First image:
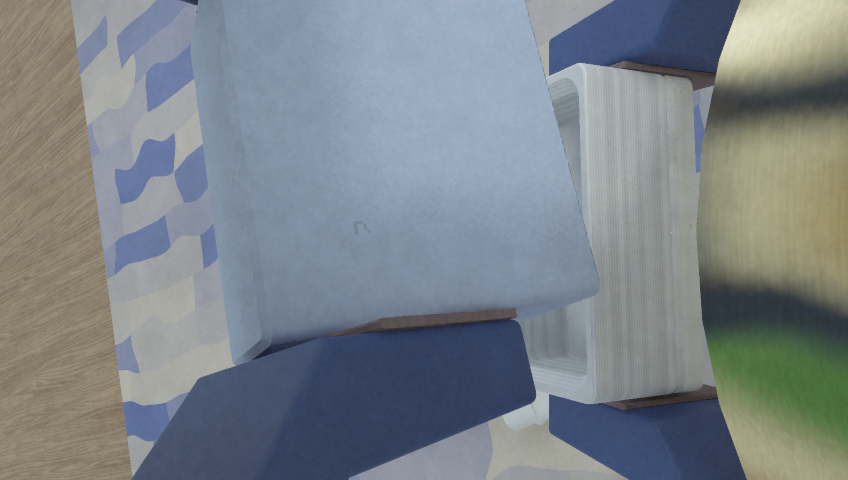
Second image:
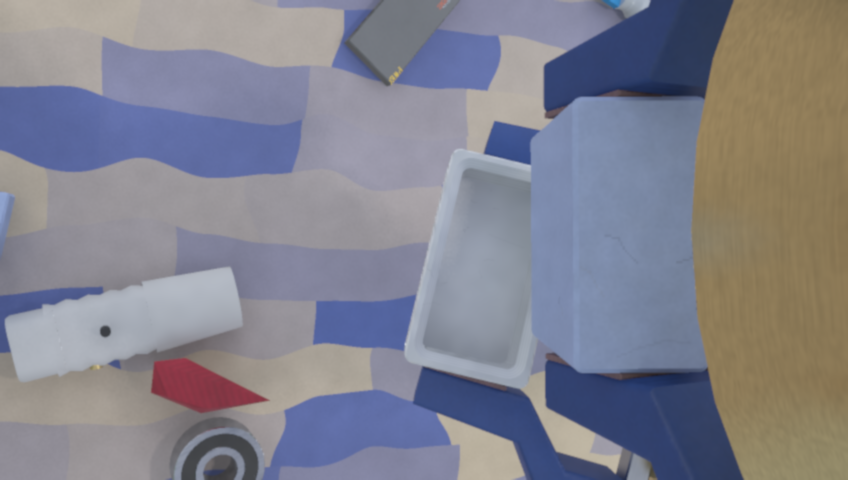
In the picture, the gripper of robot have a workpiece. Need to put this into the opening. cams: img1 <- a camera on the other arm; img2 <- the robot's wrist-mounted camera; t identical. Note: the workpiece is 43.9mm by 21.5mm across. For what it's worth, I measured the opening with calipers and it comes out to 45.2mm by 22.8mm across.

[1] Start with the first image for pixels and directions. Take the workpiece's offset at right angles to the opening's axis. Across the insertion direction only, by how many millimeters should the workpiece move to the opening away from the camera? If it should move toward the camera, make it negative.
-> +14.8 mm
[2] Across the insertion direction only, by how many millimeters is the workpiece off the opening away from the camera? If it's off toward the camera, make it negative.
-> -14.8 mm
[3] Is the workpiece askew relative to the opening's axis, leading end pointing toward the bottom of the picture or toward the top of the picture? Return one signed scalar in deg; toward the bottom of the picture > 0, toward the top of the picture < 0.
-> -5
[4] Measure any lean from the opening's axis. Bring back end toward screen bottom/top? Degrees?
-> Toward screen top, 5°
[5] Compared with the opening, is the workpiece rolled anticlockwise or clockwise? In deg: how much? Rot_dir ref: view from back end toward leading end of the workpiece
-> Anticlockwise, 14 degrees
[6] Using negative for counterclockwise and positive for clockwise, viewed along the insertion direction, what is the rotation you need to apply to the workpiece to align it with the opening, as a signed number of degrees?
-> +14°
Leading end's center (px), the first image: (518, 157)
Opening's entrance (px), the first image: (532, 236)
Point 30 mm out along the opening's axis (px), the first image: (366, 235)
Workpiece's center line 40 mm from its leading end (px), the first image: (226, 168)
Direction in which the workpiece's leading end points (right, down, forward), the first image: [0.90, -0.09, 0.43]
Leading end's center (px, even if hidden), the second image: (579, 236)
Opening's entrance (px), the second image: (489, 266)
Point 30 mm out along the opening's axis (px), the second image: (509, 259)
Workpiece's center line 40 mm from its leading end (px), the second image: (640, 234)
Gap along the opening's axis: 13.1 mm
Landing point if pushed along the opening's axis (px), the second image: (565, 241)
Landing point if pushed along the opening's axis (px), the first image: (592, 162)
